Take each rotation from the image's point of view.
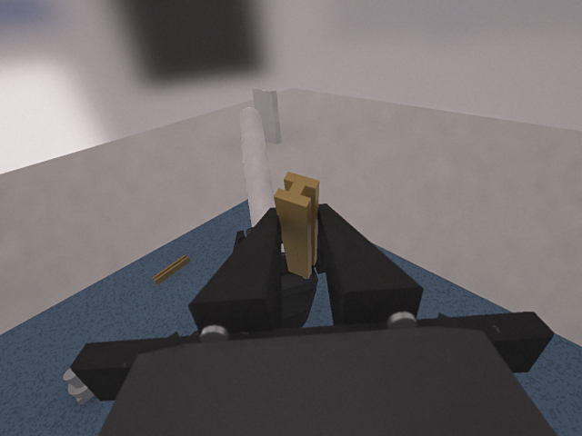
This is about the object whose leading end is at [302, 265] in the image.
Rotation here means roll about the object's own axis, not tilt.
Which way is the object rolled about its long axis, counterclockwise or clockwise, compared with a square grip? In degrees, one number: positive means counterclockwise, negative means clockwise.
-27
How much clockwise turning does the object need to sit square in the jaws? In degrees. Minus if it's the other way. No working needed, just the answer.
-27
